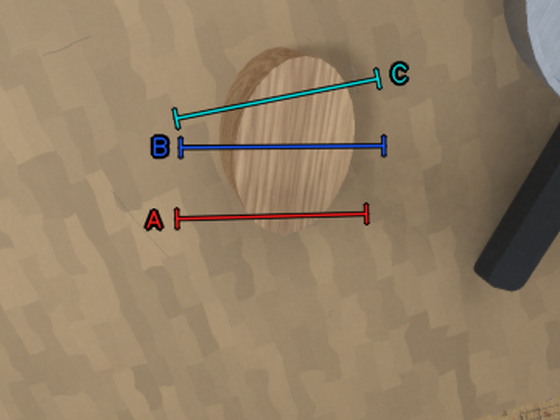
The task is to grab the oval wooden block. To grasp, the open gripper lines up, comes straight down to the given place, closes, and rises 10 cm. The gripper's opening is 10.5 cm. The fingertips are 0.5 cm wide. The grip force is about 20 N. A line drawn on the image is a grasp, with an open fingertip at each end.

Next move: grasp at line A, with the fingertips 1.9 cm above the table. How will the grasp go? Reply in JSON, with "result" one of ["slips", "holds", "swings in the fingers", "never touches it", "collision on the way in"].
{"result": "slips"}
